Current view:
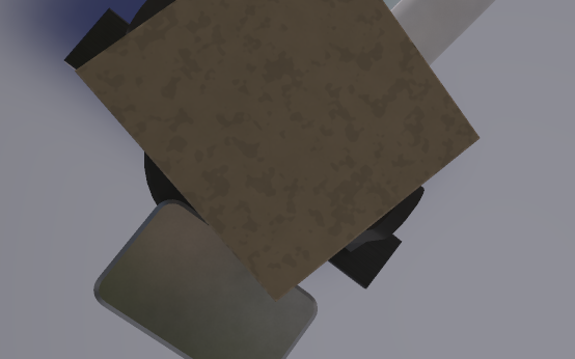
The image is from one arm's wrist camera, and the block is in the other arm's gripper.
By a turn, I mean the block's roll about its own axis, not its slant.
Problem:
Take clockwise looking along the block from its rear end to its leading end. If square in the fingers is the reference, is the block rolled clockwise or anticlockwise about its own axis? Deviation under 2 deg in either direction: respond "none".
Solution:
anticlockwise
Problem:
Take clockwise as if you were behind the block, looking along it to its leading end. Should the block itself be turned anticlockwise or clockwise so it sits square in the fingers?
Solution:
clockwise
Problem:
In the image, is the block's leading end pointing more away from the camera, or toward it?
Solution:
toward
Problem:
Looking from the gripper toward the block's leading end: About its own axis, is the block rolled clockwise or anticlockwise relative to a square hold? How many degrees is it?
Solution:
13 deg anticlockwise
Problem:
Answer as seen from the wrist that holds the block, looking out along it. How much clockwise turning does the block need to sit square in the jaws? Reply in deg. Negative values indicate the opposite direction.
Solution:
+13
